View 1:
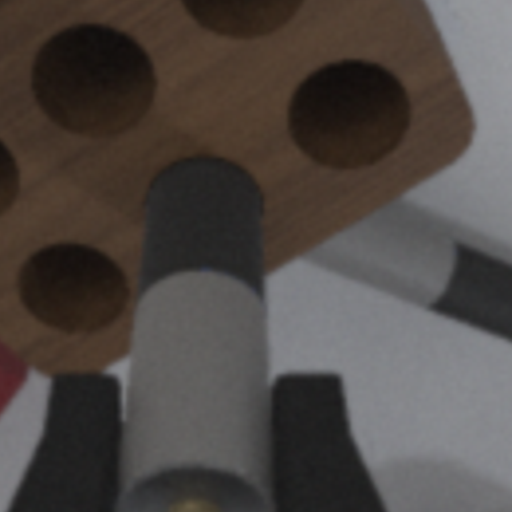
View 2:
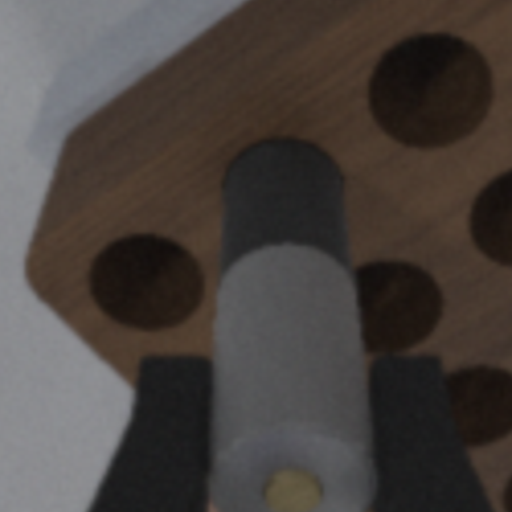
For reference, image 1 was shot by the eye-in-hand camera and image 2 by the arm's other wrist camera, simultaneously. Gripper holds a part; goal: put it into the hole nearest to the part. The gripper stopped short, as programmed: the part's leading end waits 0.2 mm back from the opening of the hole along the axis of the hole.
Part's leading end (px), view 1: [204, 207]
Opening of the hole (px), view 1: [204, 207]
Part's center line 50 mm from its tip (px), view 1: [197, 426]
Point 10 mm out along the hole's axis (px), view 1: [203, 242]
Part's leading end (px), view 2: [283, 193]
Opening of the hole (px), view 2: [283, 192]
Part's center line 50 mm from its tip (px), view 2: [289, 400]
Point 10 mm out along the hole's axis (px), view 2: [284, 225]
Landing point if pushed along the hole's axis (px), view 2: [283, 192]
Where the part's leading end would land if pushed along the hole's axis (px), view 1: [204, 207]
